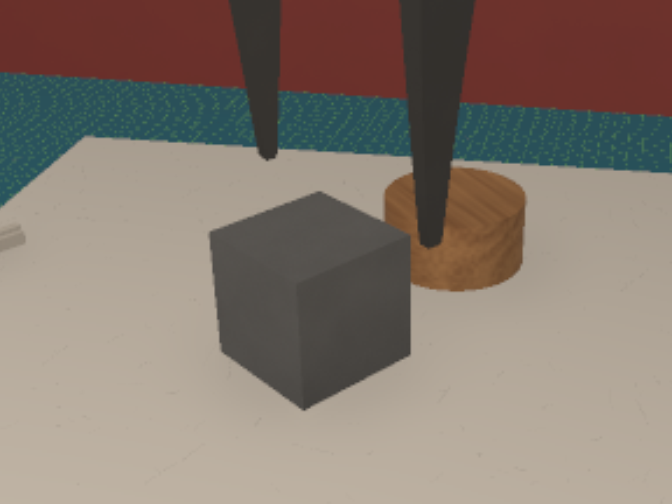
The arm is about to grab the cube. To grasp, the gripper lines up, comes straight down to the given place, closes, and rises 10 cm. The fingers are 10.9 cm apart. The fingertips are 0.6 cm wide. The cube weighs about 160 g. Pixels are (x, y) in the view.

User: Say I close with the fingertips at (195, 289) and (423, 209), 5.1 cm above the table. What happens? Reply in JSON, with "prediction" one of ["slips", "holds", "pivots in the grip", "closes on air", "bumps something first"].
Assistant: {"prediction": "holds"}
